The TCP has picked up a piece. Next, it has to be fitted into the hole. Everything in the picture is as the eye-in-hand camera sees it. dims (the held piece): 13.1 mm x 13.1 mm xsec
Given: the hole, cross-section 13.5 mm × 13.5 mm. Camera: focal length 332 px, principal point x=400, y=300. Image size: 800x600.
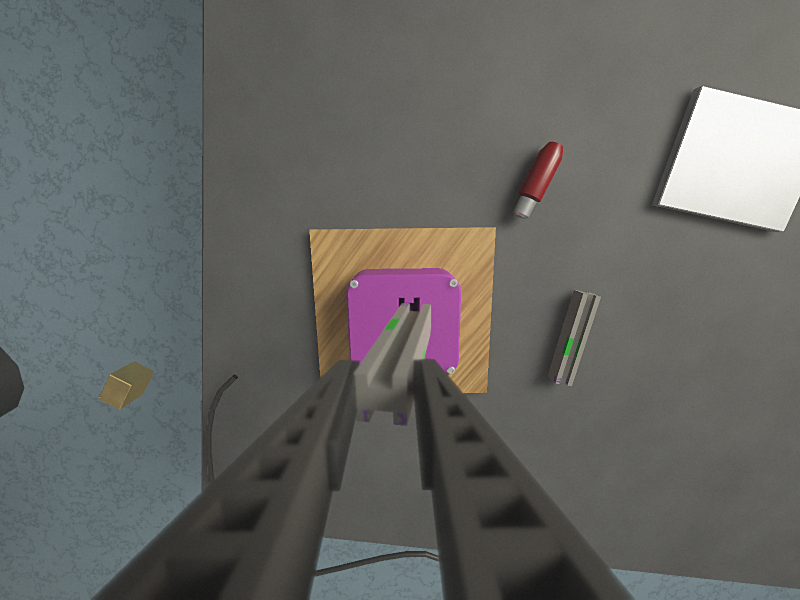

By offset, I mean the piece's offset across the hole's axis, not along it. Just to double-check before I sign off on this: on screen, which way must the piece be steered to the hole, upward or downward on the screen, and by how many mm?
Downward, 13 mm

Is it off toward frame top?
Yes

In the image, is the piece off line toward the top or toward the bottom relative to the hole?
Toward the top

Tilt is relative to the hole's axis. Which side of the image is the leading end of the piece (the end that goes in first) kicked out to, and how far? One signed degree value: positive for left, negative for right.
-10°

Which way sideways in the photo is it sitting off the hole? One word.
right

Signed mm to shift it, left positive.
1 mm
